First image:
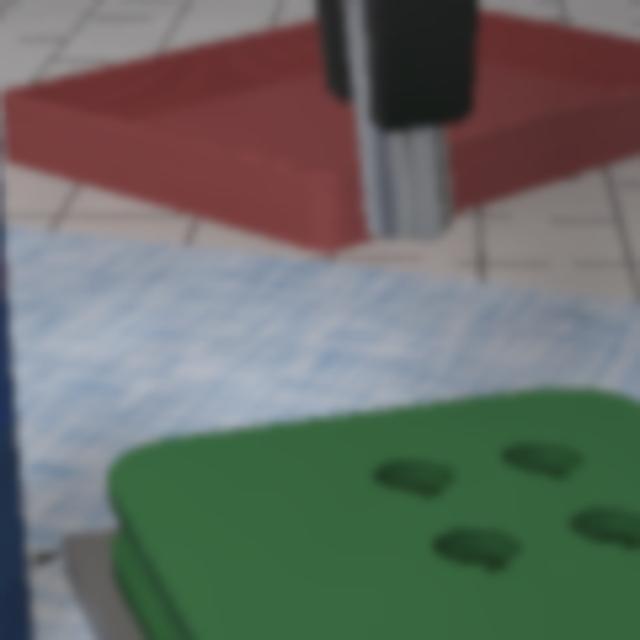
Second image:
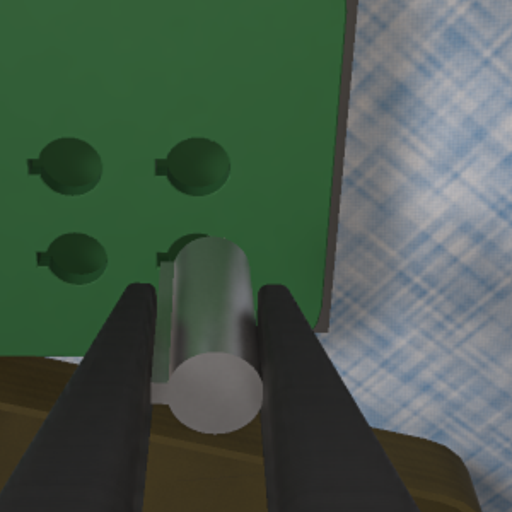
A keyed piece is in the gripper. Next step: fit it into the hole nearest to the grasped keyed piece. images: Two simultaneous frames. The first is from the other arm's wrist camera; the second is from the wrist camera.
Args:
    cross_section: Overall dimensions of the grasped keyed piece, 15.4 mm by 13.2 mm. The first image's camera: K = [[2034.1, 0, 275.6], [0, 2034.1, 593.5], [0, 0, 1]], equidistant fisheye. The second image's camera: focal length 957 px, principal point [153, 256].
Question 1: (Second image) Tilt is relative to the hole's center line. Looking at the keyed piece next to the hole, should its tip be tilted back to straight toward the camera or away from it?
Its tip should be tilted back toward the camera.
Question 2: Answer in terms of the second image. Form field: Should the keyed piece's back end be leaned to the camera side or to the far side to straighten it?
The back end should be leaned 6° to the far side.
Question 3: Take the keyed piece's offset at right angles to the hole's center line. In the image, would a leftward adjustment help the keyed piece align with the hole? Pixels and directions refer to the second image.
Yes
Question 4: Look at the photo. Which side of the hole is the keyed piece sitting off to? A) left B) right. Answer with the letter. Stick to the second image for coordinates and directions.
B
